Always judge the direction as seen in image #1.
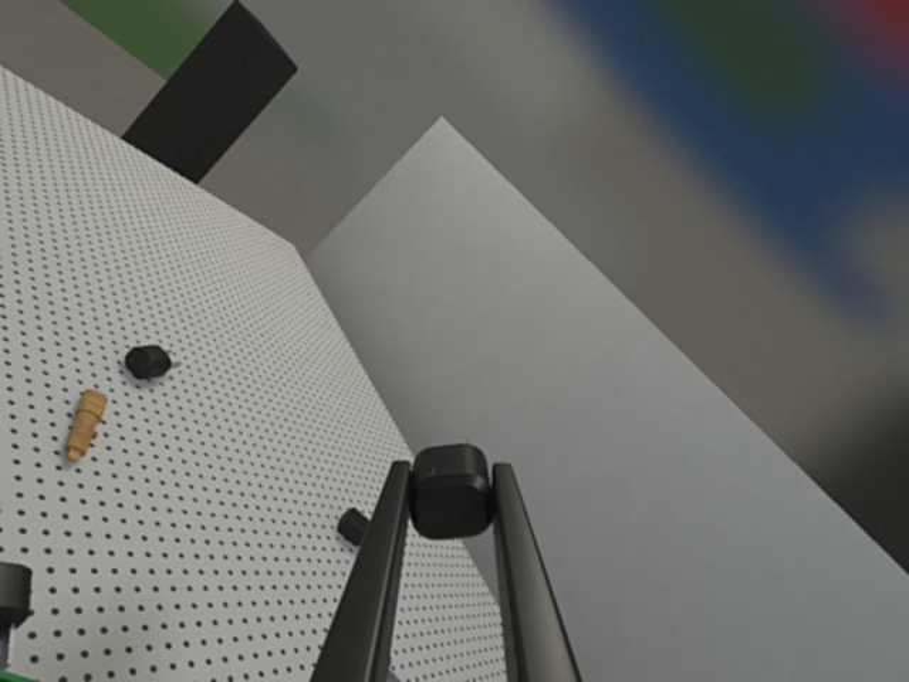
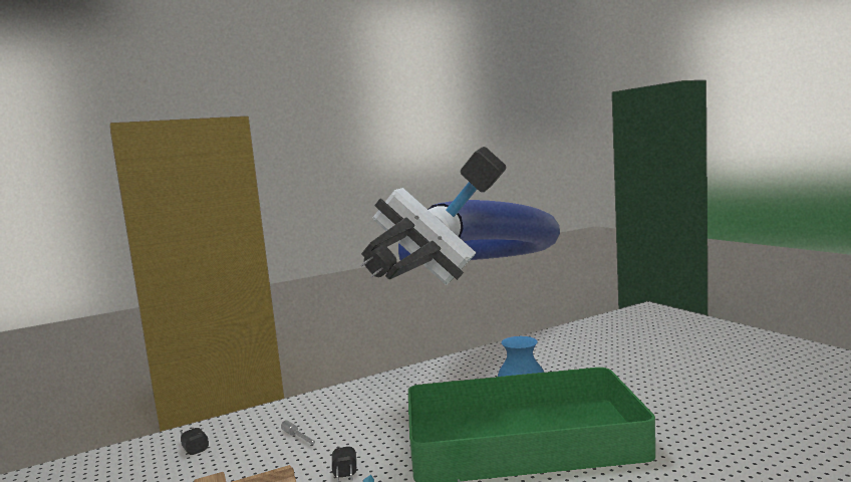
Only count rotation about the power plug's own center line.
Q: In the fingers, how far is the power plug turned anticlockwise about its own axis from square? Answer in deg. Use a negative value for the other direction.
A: 8
